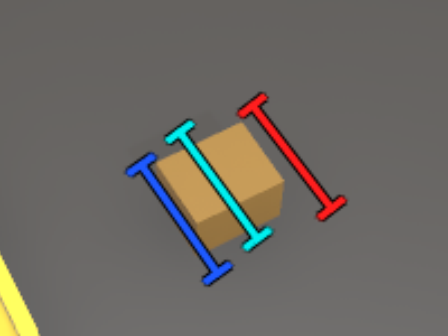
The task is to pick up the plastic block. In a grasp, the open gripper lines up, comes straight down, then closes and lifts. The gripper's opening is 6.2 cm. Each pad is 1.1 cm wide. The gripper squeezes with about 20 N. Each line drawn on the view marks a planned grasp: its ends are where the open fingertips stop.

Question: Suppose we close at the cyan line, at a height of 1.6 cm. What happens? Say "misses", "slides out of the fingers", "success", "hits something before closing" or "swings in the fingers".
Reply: success
